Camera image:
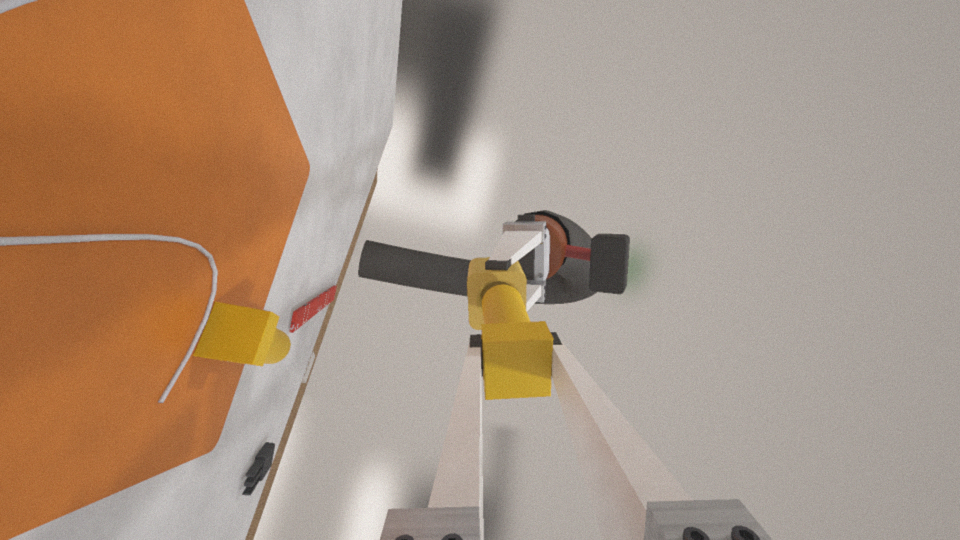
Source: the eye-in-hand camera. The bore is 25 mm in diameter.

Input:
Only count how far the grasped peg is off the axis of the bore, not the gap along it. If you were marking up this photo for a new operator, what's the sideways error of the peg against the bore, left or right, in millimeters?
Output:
Right, 2.0 mm

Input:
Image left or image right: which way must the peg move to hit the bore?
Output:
Image left

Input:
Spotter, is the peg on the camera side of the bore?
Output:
Yes

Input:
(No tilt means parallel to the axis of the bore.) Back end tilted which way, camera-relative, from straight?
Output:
Away from the camera.

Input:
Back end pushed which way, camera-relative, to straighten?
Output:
Toward the camera.

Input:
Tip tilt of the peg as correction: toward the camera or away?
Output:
As correction, the tip should be tilted 6° away from the camera.

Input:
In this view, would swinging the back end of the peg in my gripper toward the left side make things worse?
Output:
No

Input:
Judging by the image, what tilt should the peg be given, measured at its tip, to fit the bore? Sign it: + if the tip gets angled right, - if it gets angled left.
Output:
2°
